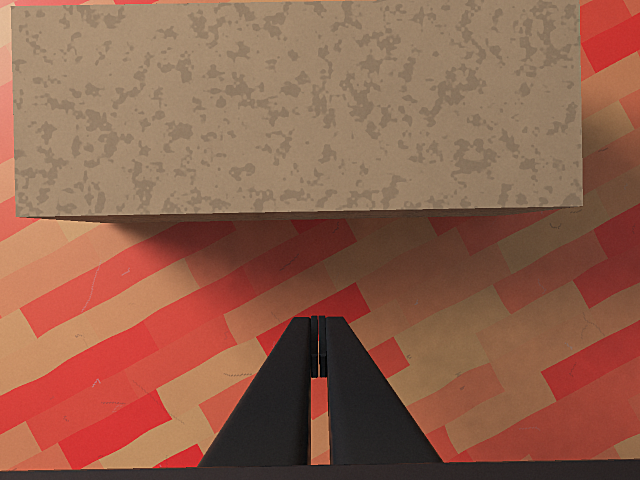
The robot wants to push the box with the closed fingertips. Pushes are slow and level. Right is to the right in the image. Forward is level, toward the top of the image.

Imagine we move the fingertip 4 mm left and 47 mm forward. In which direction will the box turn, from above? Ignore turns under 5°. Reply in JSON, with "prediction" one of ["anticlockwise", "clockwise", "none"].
{"prediction": "none"}

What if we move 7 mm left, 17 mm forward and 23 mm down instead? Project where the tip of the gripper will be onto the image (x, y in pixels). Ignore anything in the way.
[294, 255]

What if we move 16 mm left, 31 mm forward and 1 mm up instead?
[258, 208]

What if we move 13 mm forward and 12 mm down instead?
[318, 271]

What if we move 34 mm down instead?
[317, 306]

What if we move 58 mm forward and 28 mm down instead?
[317, 131]
